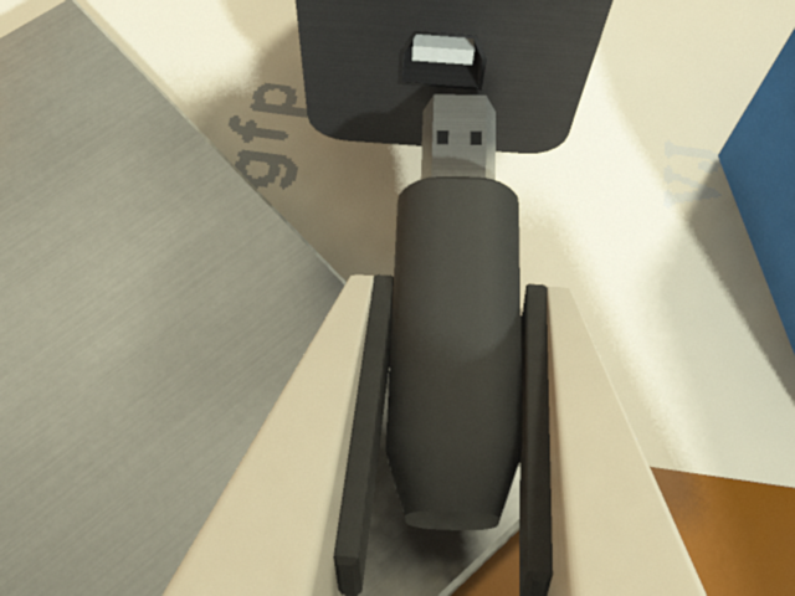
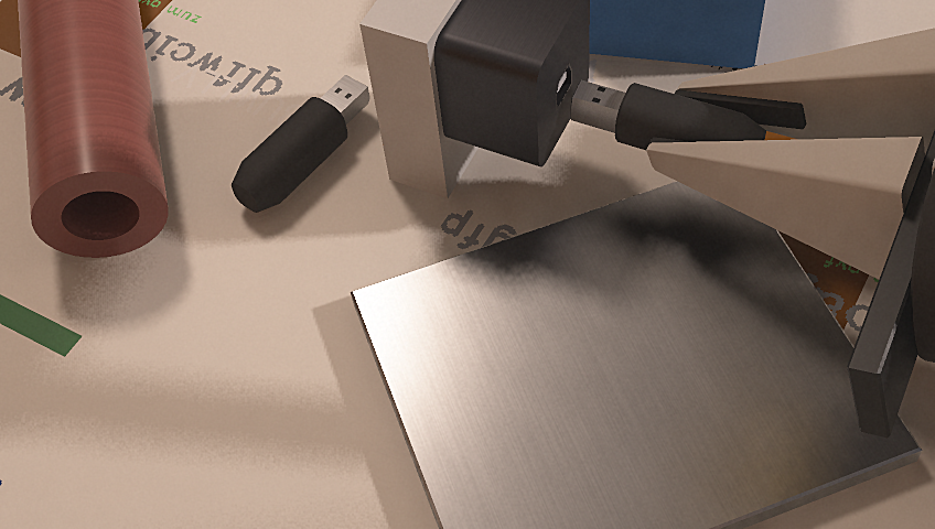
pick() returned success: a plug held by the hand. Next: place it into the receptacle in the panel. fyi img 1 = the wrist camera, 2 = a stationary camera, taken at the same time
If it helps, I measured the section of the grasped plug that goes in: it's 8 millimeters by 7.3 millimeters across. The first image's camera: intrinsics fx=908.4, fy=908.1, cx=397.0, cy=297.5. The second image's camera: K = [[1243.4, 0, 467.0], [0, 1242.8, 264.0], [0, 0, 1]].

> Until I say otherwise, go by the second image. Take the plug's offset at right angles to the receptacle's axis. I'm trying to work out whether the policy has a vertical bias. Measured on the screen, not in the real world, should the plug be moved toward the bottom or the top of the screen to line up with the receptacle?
Top

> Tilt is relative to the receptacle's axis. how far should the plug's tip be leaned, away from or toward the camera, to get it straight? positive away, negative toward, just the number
+2°

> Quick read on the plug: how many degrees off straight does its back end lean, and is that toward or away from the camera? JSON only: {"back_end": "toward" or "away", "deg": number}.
{"back_end": "away", "deg": 2}

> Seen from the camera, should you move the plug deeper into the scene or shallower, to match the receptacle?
Shallower
